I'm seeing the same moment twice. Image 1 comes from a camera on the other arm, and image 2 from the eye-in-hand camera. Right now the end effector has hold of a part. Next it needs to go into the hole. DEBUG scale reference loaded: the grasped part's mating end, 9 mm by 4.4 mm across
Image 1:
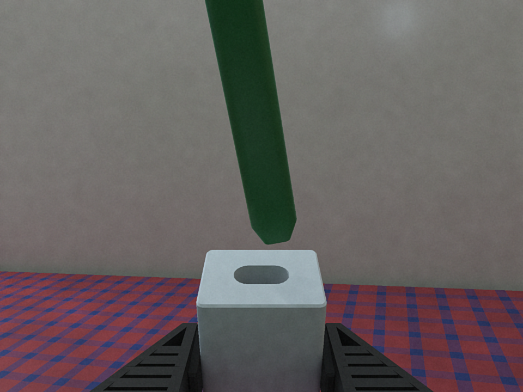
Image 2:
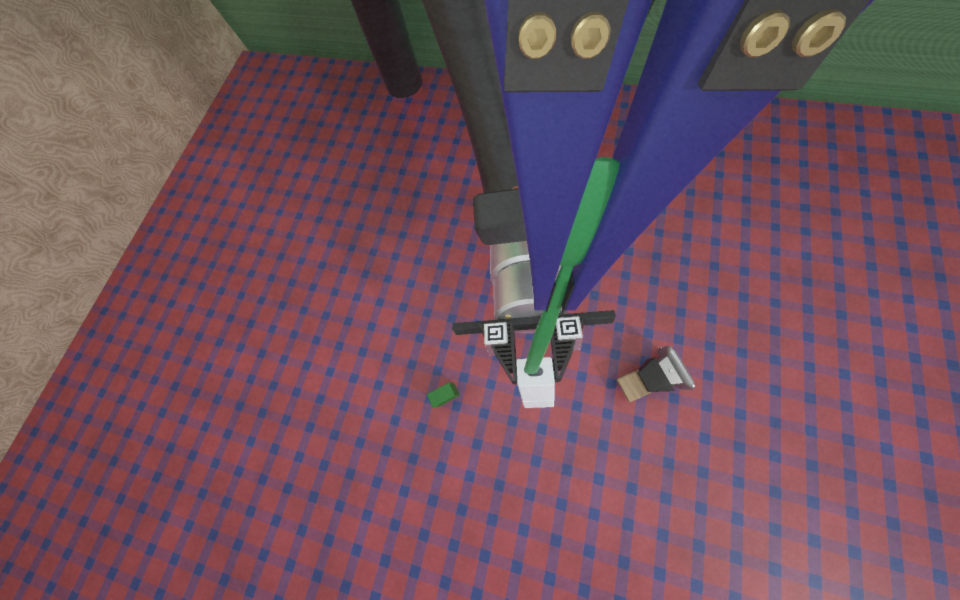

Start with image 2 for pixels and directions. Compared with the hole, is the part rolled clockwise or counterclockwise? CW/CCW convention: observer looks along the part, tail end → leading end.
counterclockwise
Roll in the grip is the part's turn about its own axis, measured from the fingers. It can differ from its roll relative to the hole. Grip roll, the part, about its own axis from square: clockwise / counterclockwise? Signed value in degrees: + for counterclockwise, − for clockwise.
3
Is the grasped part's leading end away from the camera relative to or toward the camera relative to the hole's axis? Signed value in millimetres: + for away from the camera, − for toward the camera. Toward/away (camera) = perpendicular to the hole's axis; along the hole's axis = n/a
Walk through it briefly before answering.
Image 2: leading end at (530, 372), hole at (534, 371)
Image 1: leading end at (277, 239), hole at (261, 274)
Let g be the gap along the axis, d the offset away from image 2's camera, and s the offset to the right in image 2
s ≈ -3.2 mm
In image 2 it looks 0.0 mm out along the axis: 0.33 g + 0.94 d + 0.02 s = 0.0
In image 1 it looks 6.8 mm out along the axis: 0.82 g - 0.58 d - 0.03 s = 6.8
Solving: g = 6.6 mm, d = -2.2 mm
So: -2.2
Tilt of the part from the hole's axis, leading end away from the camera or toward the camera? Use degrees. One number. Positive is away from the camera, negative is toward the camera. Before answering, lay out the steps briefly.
Leading end at (530, 372)
50 mm back along its center line: (541, 340)
If it were straight, that would be at (524, 339)
The difference has a component of 2.1 px toward the camera
At about 1.78 px/mm, that's 2.1 / 1.78 = 1.2 mm
Its tail end leans asin(1.2 / 50) = 1° that way, so its leading end points away from the camera
So: 1
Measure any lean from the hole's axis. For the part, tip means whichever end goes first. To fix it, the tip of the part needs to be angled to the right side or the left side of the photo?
It needs to be angled to the right side.
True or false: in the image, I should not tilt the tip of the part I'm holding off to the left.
True
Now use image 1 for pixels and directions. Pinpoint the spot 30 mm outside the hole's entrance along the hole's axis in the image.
(261, 128)
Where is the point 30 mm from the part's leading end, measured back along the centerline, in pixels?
(249, 89)
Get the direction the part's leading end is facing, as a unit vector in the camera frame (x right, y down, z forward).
[0.17, 0.90, 0.41]
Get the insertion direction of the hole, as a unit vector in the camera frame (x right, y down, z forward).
[0.00, 0.91, 0.42]
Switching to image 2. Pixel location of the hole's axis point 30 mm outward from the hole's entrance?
(532, 354)
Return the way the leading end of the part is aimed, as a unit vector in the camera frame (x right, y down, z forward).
[0.01, 0.53, 0.85]
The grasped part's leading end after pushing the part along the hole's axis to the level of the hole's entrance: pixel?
(530, 375)
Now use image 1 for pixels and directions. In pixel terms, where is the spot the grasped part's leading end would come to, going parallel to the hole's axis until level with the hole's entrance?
(276, 267)
